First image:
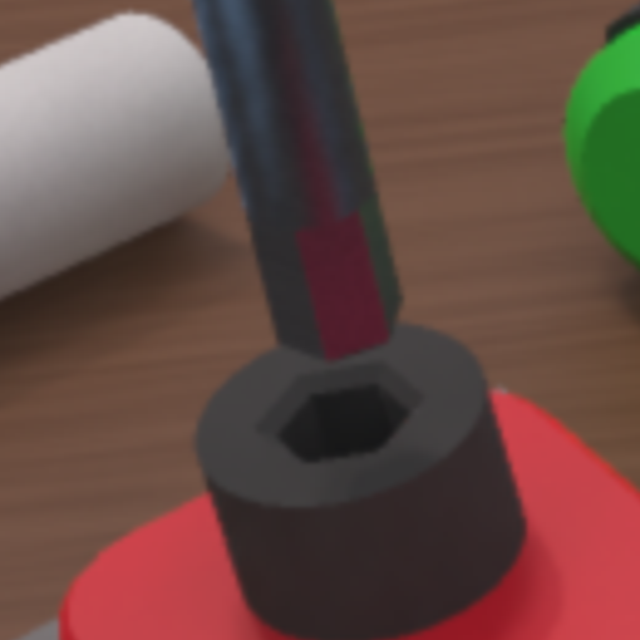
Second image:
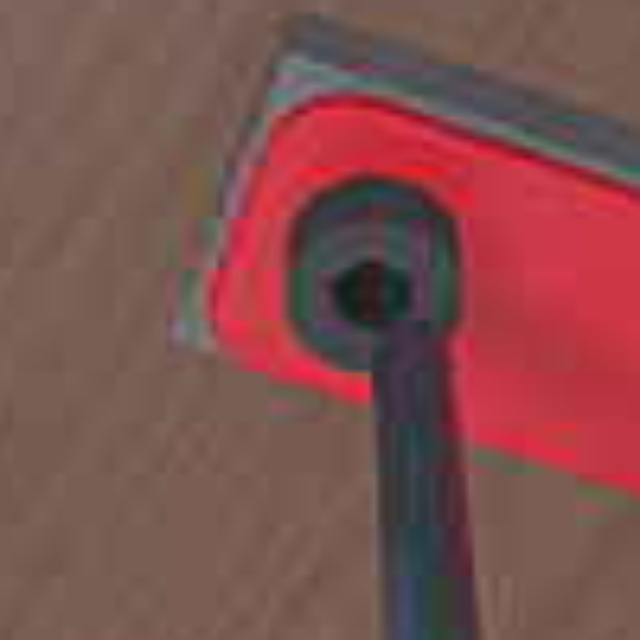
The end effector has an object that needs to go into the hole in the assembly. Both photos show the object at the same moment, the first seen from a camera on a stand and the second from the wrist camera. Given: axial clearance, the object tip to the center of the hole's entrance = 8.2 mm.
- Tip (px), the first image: (342, 328)
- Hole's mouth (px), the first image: (339, 412)
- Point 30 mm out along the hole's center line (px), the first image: (215, 7)
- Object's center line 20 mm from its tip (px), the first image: (274, 50)
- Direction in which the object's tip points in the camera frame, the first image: [0.25, 0.87, 0.42]
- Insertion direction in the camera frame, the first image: [0.30, 0.86, 0.42]
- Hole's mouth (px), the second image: (373, 299)
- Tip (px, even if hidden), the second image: (410, 349)
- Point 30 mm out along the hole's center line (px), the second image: (371, 462)
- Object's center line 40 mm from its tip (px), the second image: (428, 577)
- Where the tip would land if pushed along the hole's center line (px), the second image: (410, 307)
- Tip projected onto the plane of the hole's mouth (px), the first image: (375, 437)

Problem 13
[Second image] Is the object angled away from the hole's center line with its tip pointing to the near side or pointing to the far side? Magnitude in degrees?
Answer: Far side, 2.0 deg

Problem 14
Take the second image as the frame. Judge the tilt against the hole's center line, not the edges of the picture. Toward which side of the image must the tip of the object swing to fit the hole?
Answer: Right

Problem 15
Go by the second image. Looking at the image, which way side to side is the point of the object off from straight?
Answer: Left

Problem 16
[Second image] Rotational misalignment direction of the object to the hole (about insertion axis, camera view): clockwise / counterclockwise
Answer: counterclockwise

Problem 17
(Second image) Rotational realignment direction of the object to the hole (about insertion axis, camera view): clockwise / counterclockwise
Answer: clockwise

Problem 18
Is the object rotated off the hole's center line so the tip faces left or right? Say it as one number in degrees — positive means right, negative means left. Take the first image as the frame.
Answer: -2.7

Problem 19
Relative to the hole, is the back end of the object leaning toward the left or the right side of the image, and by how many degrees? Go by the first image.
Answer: Toward the right side, 2.7 degrees

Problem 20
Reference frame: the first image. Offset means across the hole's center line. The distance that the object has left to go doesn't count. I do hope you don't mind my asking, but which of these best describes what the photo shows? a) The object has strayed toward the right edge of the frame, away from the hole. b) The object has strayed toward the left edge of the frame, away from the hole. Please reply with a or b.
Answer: a

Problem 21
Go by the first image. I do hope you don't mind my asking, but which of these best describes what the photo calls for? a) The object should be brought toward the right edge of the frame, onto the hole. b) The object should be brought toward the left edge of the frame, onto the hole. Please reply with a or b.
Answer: b
